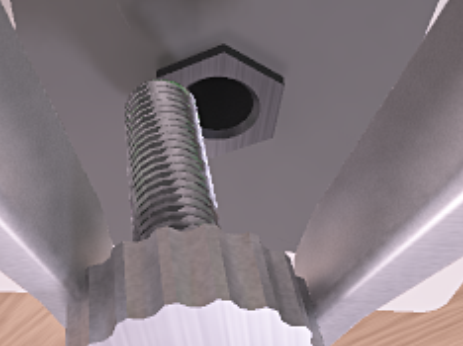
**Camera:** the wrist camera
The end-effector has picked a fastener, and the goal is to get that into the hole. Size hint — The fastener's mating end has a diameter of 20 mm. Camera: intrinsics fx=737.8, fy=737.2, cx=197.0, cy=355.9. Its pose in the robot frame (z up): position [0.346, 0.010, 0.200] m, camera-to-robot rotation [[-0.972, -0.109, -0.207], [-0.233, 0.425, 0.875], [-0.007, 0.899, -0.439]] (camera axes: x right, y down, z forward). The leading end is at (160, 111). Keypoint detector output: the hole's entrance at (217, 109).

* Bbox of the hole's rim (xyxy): [181, 81, 253, 135]
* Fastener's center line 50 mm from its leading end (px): (175, 225)
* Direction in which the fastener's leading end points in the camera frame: [-0.10, -0.74, 0.67]
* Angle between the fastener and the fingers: 59.8 deg
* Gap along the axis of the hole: 8.6 mm
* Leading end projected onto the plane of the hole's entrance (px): (161, 88)

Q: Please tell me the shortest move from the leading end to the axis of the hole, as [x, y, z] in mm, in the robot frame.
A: [-17.1, 4.0, 0.0]

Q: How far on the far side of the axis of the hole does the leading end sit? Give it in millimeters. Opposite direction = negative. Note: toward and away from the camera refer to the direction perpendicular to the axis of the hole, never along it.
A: -7.6

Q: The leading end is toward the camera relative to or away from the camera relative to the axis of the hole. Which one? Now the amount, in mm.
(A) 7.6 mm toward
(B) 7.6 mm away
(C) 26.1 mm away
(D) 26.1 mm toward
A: A

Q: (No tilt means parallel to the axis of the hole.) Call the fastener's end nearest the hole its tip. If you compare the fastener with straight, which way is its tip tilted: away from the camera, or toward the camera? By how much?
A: Away from the camera, 16.5 degrees

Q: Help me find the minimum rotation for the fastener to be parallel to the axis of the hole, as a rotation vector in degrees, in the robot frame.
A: [-17, 2, 0]

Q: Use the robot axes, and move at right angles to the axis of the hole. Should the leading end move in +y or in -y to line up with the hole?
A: +y

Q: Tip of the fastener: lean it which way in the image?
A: Right

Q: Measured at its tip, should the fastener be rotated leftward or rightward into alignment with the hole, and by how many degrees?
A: Rightward, 6.0°
